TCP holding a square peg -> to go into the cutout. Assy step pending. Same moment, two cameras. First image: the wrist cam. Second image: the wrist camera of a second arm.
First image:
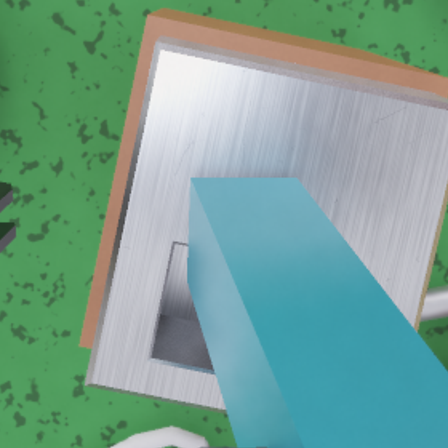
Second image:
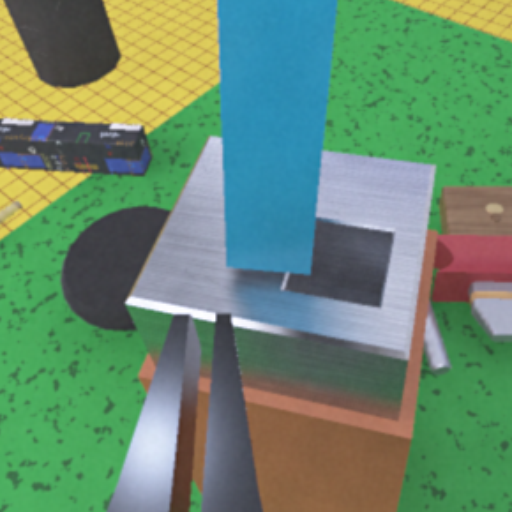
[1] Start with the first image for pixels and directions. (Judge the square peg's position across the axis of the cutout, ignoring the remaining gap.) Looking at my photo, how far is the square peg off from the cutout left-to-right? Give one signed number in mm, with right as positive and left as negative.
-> +3.1 mm
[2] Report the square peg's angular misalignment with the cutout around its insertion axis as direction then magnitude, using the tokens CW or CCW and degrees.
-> CCW 10
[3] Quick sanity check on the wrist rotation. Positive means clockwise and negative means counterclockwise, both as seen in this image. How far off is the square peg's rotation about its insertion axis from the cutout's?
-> -10°
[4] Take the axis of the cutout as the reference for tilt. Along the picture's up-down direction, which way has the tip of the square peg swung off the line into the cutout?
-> Upward
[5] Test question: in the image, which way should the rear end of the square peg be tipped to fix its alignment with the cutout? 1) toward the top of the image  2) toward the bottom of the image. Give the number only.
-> 1
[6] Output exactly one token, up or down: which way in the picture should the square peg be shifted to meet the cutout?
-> down
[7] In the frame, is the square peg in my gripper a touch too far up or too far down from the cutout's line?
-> up
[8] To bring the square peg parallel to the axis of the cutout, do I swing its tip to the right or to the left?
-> right
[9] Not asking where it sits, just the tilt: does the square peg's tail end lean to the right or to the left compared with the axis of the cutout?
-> right
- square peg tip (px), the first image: (241, 229)
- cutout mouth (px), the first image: (221, 313)
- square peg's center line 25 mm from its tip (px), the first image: (271, 288)
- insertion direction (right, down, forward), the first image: [-0.02, -0.08, 1.00]
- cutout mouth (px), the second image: (340, 258)
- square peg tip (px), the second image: (272, 240)
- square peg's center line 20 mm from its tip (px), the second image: (274, 164)
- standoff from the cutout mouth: 1.9 mm
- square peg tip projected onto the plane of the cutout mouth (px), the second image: (272, 246)
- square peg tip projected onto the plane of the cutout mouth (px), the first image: (241, 226)
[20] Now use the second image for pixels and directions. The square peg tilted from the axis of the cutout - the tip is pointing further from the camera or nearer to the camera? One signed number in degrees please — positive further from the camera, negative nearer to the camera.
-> -6
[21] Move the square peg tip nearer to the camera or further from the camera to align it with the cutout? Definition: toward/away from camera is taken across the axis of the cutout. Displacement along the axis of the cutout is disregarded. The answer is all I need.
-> nearer
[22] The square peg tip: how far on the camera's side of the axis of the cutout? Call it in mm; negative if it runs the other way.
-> -4.3
